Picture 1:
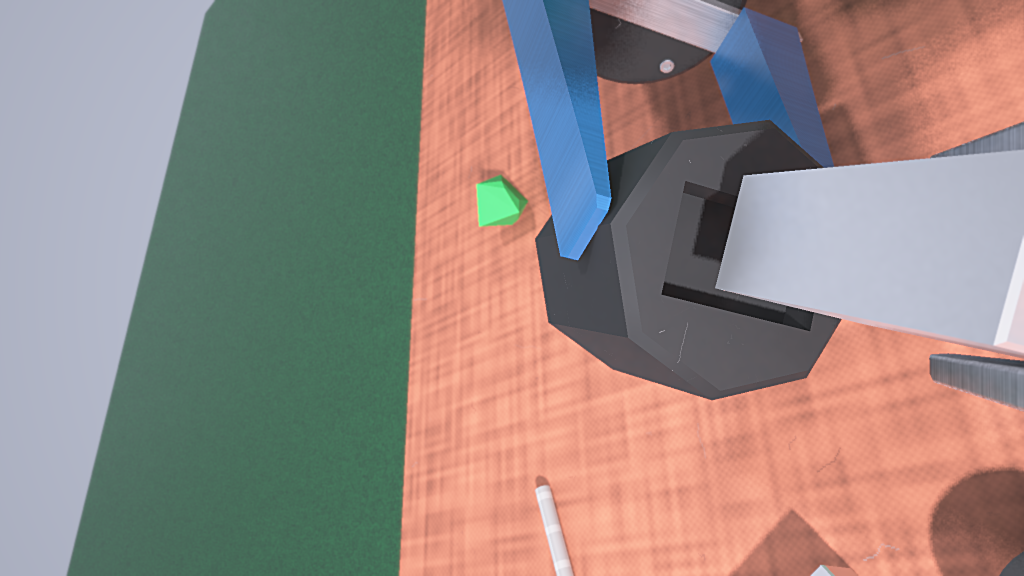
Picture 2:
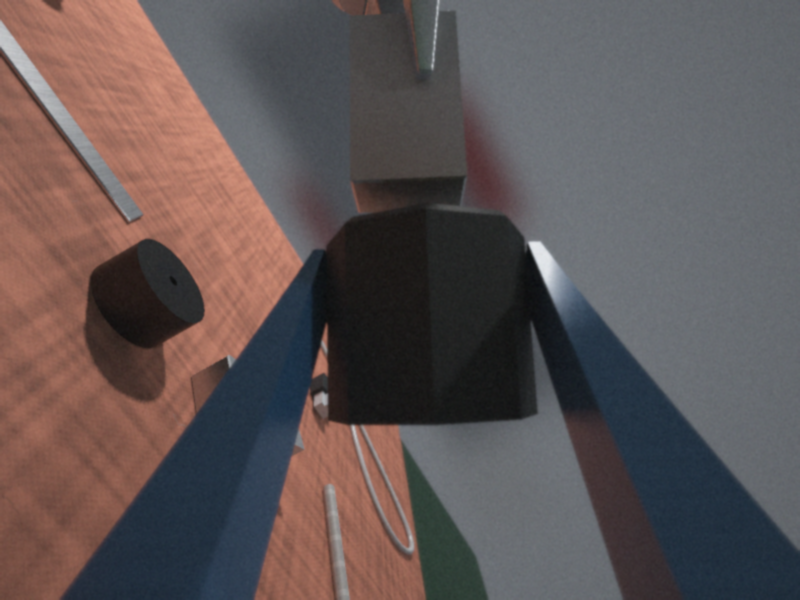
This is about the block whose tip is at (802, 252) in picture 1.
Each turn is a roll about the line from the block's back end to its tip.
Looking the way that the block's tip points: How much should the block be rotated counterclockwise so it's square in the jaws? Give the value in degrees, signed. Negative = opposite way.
+14

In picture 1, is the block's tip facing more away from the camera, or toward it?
Away

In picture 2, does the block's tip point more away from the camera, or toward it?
Toward
